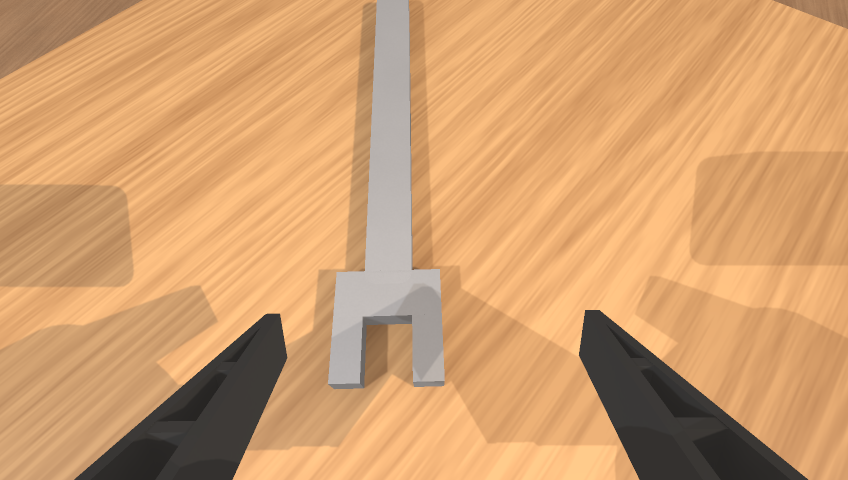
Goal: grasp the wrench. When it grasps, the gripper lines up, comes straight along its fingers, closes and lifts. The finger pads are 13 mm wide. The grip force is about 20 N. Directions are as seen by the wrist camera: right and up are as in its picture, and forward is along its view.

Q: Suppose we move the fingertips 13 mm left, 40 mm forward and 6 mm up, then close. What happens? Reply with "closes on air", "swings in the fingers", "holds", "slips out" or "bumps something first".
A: slips out

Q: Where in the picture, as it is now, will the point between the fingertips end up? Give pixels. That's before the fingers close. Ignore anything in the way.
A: (391, 290)

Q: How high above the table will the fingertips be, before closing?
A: 15 mm

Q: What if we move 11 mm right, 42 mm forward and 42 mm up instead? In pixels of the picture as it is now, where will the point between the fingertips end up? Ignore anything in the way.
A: (463, 183)

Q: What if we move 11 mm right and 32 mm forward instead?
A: (463, 312)

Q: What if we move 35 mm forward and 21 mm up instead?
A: (430, 246)
